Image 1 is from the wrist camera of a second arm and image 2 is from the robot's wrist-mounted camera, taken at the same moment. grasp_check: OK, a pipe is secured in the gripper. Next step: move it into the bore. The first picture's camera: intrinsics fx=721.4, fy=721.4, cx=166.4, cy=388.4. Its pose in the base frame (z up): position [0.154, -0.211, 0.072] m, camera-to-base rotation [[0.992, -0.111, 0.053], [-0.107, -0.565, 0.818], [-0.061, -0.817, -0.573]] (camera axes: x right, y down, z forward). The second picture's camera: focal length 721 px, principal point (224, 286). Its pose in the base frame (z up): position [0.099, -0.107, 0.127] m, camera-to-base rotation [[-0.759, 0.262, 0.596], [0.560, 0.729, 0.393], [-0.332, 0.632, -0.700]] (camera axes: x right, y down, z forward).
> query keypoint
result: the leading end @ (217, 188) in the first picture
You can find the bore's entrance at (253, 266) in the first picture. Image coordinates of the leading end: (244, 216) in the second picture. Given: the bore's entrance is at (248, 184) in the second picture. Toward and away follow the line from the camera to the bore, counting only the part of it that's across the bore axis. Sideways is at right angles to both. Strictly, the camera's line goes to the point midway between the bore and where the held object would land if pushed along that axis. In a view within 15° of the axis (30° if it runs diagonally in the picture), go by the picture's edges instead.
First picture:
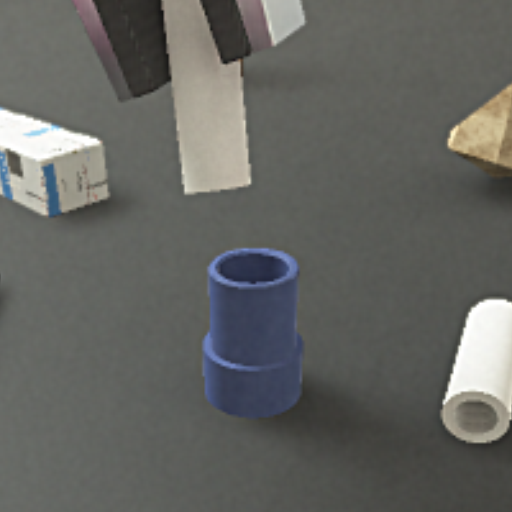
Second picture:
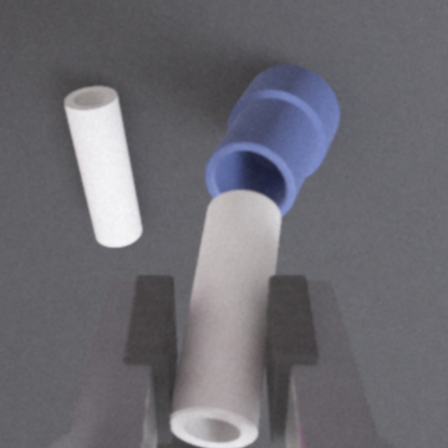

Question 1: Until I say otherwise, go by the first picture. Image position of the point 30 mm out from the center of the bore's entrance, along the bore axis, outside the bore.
(254, 138)

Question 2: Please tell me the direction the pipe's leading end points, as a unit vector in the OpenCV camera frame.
[0.13, 0.94, 0.32]

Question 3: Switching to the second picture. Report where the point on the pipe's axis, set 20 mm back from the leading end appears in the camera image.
(231, 298)

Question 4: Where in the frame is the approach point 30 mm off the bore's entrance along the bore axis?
(202, 265)

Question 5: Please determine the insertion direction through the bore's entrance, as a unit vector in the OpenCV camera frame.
[0.33, -0.63, 0.70]

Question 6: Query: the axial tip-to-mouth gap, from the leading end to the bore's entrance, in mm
20.8 mm

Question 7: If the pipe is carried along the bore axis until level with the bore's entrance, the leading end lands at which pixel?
(273, 162)

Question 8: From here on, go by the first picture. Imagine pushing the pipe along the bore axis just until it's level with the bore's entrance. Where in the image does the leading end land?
(219, 274)

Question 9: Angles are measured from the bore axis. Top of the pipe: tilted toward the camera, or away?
Away

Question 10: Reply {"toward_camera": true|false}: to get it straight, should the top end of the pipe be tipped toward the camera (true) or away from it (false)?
{"toward_camera": true}

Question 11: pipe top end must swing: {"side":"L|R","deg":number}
{"side":"R","deg":5}

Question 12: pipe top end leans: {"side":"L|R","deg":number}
{"side":"L","deg":5}

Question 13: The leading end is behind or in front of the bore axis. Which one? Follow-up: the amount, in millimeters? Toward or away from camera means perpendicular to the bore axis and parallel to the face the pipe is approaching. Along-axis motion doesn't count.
In front, 4.0 mm

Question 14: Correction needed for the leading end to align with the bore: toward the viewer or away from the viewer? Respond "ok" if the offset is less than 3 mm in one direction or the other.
Away

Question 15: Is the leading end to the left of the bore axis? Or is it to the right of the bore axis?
Left

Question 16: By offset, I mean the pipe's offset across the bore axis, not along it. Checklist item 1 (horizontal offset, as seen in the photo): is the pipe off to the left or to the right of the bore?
Left

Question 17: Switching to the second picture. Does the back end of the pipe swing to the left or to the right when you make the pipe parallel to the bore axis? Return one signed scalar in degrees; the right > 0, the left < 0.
-15

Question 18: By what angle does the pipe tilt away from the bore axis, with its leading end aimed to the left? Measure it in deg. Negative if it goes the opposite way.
15
